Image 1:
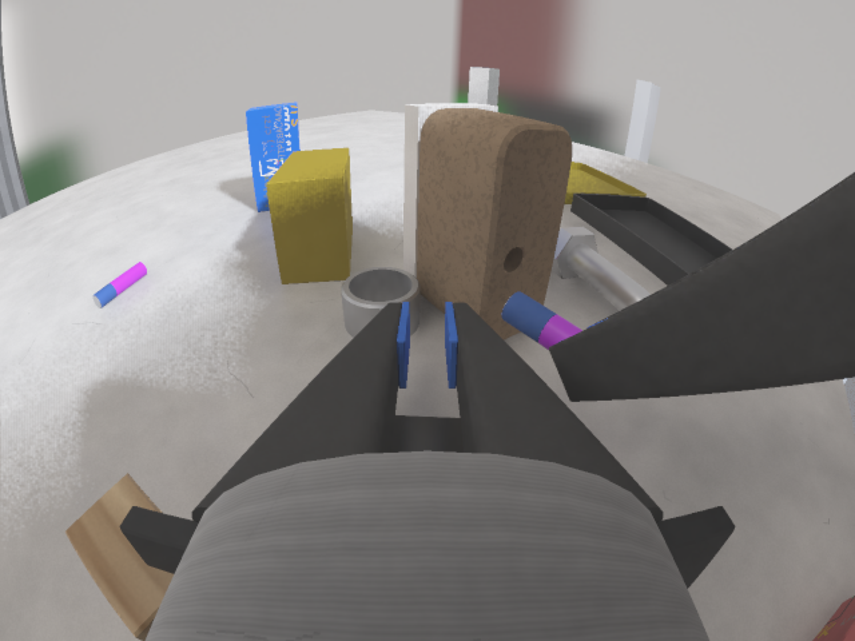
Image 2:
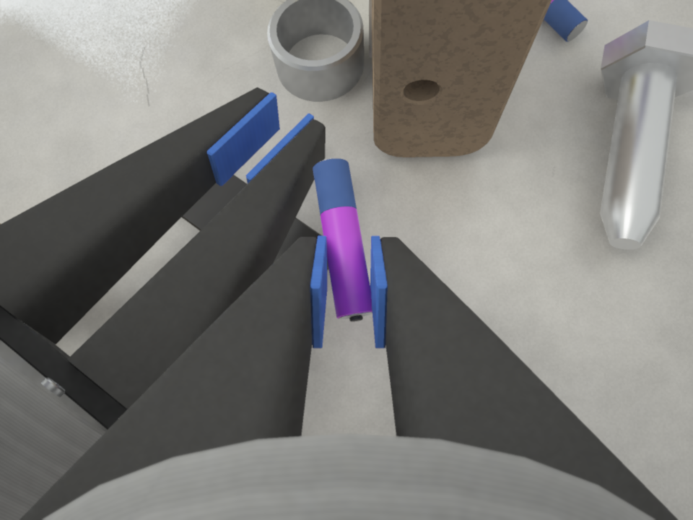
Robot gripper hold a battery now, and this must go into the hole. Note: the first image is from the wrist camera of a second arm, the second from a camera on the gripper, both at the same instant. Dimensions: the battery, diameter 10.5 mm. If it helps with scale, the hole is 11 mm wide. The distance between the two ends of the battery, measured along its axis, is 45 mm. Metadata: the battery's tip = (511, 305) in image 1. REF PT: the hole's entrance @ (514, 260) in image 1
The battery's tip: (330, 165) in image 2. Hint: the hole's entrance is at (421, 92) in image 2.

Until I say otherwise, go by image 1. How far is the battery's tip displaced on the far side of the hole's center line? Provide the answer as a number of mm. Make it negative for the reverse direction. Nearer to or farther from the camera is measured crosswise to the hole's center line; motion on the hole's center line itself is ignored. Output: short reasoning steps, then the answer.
Image 1: leading end at (511, 305), hole at (514, 260)
Image 2: leading end at (330, 165), hole at (421, 92)
Let g be the gap along the axis, d the offset away from image 1's camera, and s the offset downward in image 1
s ≈ 14.1 mm
In image 1 it looks 6.1 mm out along the axis: 0.81 g + 0.58 d - 0.03 s = 6.1
In image 2 it looks -26.8 mm across the axis (right is positive): 0.74 d - 0.68 s = -26.8
Solving: g = 24.7 mm, d = -23.3 mm
Final answer: -23.3
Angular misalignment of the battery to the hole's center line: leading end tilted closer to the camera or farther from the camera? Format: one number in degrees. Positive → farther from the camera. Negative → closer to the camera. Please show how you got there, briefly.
If it were straight, the battery would be seen about 57° from end-on
It's seen about 67° from end-on
Its tail end leans 67 - 57 = 10° farther from the camera, so its leading end points closer to the camera
Final answer: -10
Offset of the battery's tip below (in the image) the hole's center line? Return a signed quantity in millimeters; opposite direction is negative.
+14.1
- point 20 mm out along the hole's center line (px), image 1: (552, 282)
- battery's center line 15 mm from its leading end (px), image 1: (549, 330)
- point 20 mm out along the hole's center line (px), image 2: (424, 151)
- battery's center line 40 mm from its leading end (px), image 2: (353, 301)
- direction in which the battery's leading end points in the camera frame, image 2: [-0.16, -0.96, 0.21]
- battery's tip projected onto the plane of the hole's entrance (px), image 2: (331, 90)
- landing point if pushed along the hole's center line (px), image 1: (462, 272)
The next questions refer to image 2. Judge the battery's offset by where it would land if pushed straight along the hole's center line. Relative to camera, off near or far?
Near
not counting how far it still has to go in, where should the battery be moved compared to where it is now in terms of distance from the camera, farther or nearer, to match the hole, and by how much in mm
farther, 2.8 mm
